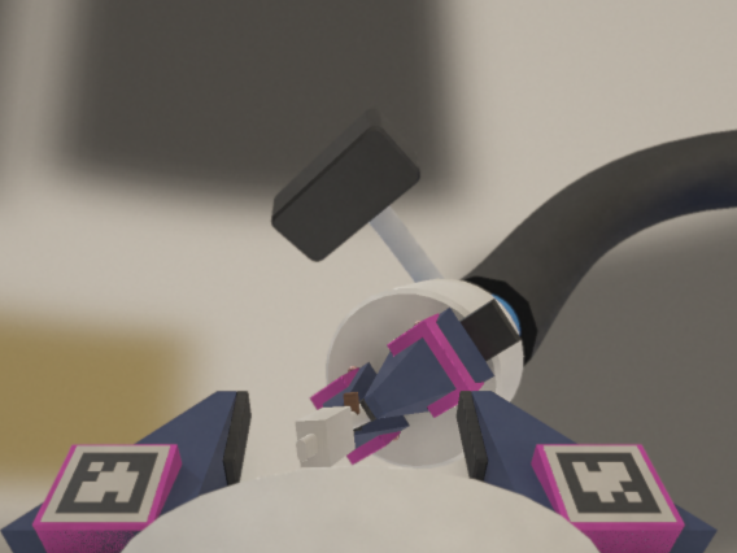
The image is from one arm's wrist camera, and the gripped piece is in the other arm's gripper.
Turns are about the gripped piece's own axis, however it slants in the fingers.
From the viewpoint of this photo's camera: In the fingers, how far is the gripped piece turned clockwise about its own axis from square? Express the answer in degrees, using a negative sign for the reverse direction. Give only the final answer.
27

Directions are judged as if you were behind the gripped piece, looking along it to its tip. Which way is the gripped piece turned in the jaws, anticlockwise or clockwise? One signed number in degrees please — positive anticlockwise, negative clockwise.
27
